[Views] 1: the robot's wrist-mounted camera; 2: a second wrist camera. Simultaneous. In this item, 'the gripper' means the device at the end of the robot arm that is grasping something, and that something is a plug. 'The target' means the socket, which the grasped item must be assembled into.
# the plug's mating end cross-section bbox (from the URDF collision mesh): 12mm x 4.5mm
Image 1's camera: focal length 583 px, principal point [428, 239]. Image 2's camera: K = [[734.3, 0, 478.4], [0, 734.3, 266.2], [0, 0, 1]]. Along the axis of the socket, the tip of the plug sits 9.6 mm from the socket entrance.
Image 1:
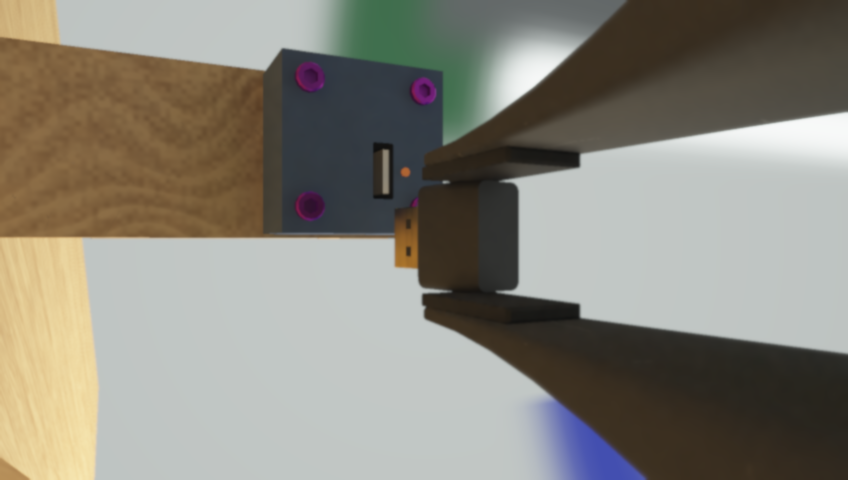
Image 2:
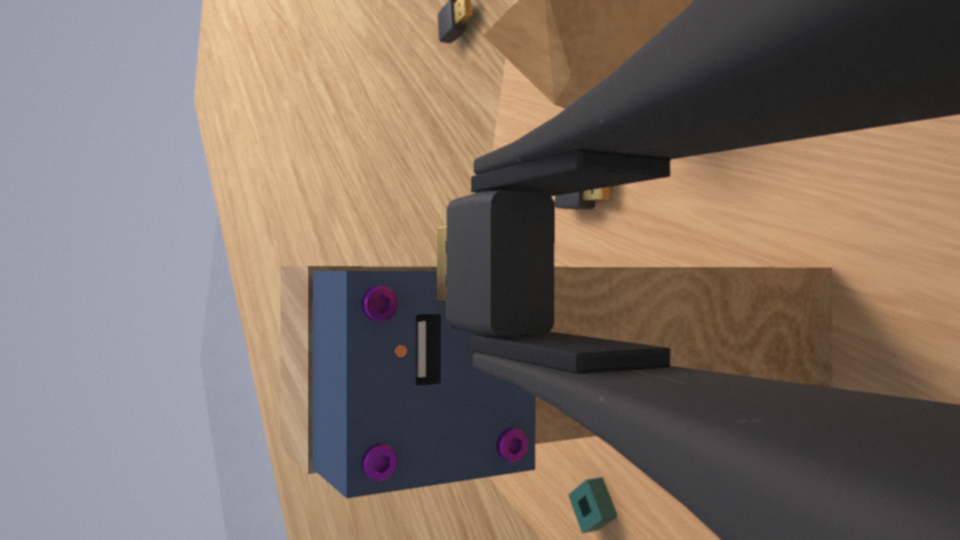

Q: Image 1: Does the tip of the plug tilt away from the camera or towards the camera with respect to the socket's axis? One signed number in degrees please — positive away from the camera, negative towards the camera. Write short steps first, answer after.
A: Tip at [403, 238]
20 mm back along its center line: [462, 236]
If it were straight, that would be at [449, 237]
The difference has a component of 13.7 px away from the camera
At about 5.04 px/mm, that's 13.7 / 5.04 = 2.7 mm
Its back end leans asin(2.7 / 20) = 8° that way, so its tip points towards the camera
So: -8
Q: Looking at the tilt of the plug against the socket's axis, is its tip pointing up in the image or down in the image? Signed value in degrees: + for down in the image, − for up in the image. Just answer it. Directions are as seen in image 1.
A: -1
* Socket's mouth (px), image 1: [383, 171]
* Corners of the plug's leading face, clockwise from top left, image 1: [393, 208], [412, 209], [412, 267], [393, 267]
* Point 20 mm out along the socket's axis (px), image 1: [422, 159]
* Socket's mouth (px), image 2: [428, 349]
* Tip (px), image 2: [449, 264]
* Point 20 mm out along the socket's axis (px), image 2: [483, 362]
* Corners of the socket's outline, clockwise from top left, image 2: [415, 314], [441, 313], [441, 383], [415, 386]
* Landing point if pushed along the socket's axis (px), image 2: [425, 264]
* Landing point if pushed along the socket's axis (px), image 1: [385, 238]
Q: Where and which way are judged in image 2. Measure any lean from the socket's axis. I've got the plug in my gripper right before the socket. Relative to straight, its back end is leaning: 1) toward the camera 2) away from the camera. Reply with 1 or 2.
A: 1
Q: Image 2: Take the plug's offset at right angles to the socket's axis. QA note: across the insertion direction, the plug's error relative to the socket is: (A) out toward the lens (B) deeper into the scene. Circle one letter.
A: A
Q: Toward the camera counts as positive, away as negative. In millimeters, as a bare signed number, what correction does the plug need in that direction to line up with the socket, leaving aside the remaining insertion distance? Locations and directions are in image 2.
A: -2.3
